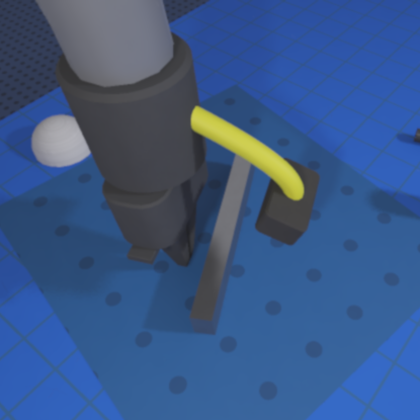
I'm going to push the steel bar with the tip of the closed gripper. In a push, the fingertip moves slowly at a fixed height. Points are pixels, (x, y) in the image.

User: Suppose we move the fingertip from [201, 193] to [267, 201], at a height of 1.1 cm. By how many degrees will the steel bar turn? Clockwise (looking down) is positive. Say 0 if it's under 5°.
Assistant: 27
